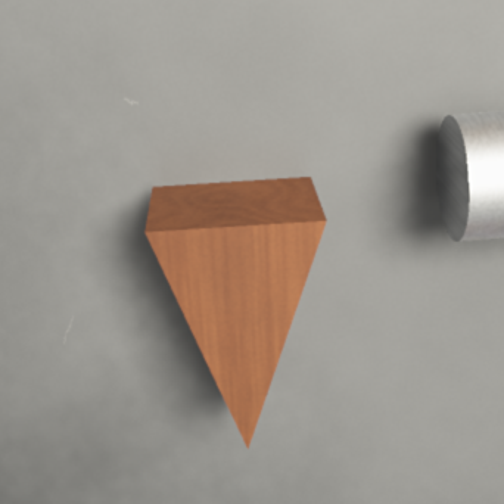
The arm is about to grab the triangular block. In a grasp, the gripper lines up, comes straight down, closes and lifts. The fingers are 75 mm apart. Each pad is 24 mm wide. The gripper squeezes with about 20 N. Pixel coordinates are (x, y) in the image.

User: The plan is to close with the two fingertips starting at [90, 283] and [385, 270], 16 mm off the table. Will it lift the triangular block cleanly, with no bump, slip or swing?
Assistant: Yes.
